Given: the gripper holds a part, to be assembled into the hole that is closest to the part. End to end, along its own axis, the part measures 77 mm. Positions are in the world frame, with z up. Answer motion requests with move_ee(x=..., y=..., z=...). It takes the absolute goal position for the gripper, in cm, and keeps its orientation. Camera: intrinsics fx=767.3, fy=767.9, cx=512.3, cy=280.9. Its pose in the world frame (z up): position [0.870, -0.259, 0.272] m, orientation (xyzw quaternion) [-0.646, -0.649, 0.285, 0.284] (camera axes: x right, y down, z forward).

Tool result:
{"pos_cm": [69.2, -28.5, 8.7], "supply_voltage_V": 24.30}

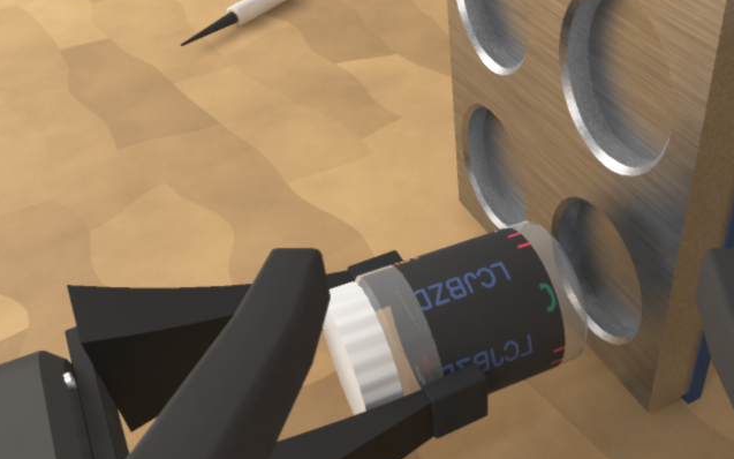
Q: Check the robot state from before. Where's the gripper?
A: [69.2, -28.5, 8.7]
